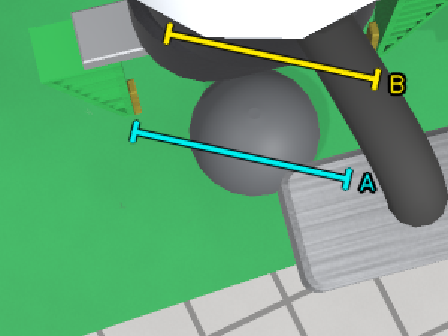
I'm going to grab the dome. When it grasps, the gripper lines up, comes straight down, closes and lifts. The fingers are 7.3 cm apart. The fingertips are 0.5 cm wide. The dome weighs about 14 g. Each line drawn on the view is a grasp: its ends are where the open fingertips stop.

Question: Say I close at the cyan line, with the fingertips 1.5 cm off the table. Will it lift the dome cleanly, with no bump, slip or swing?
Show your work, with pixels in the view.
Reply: Open fingertips: [134, 131] and [347, 179]
Way in: clear.
The fingers overlap it by 0.4 cm from their tips.
They meet a corner or a slope.
That's too steep for friction to hold.
Answer: No
